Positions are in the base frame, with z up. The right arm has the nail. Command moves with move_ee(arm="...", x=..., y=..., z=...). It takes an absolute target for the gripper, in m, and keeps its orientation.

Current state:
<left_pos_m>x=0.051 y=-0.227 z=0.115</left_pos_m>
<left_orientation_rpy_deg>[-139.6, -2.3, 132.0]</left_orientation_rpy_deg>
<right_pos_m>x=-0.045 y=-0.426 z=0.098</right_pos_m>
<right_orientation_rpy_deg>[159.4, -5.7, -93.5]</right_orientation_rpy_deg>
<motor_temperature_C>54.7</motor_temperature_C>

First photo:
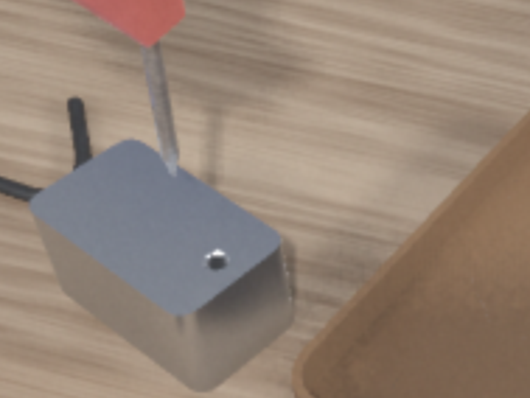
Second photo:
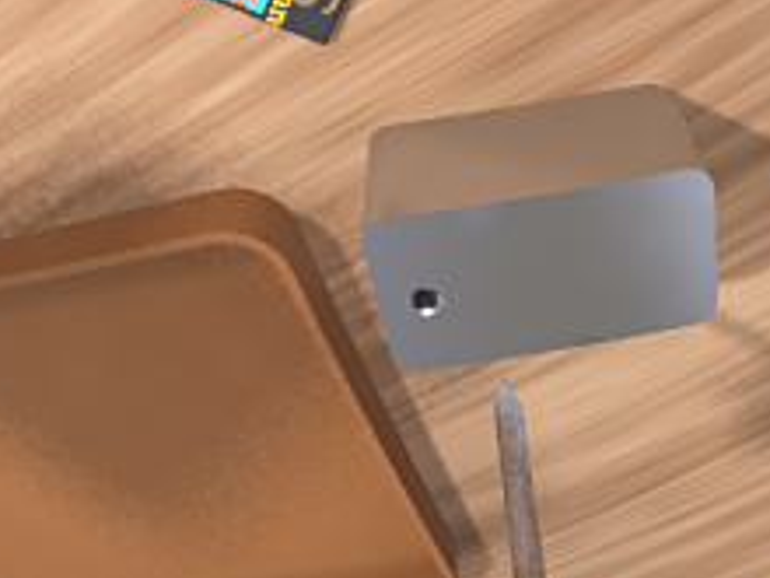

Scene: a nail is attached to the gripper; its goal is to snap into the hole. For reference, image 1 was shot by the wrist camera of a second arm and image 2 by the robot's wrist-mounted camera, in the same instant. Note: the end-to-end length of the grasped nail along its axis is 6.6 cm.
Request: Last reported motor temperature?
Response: 54.7 C
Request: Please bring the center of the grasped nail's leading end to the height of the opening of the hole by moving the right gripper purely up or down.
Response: move_ee(arm="right", x=-0.045, y=-0.426, z=0.078)
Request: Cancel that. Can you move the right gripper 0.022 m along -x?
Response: move_ee(arm="right", x=-0.067, y=-0.426, z=0.098)
